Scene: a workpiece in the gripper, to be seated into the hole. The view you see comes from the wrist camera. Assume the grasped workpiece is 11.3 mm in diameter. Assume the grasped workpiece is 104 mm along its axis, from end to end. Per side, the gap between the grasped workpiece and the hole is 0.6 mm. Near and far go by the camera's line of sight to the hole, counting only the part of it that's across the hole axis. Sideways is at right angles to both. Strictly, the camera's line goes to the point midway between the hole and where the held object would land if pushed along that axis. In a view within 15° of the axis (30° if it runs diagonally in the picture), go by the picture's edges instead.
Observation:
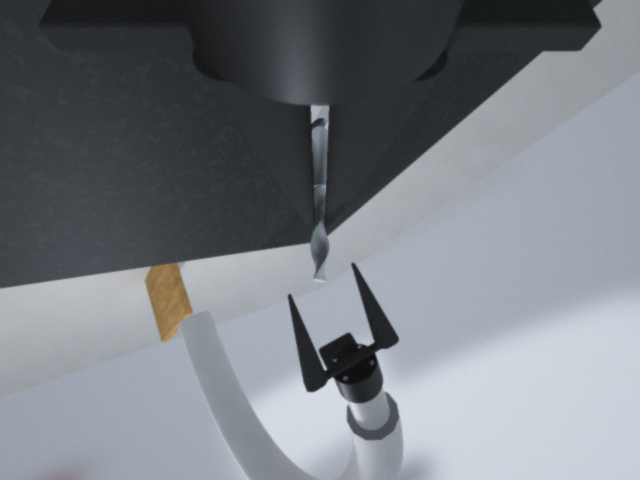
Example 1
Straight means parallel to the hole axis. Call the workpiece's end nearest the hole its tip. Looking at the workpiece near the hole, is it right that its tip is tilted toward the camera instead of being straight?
No
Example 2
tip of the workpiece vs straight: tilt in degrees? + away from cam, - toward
+11°
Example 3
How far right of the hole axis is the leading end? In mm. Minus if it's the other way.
-1.0
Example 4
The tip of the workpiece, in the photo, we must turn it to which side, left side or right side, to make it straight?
left
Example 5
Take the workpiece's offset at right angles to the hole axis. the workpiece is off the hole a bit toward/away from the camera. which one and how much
away, 2.0 mm
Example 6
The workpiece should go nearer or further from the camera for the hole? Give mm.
Nearer, 2.0 mm.
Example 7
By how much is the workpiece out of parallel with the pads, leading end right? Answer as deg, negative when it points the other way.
0
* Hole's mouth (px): (318, 125)
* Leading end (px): (320, 130)
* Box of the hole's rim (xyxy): [310, 117, 326, 132]
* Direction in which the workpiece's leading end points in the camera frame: [0.00, -0.94, 0.35]
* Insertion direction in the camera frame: [-0.44, -0.85, 0.29]
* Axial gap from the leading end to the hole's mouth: 3.1 mm
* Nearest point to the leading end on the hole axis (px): (320, 128)
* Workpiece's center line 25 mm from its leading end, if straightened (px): (336, 158)
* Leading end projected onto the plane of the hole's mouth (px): (318, 127)
